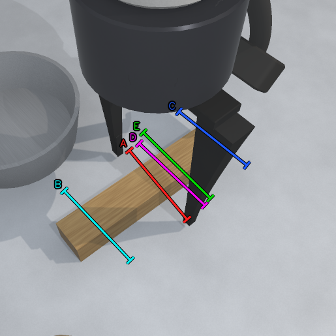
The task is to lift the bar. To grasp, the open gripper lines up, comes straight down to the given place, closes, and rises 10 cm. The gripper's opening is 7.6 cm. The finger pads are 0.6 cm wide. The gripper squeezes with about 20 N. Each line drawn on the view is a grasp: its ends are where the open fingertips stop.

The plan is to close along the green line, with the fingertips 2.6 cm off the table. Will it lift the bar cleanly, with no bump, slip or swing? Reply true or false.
false
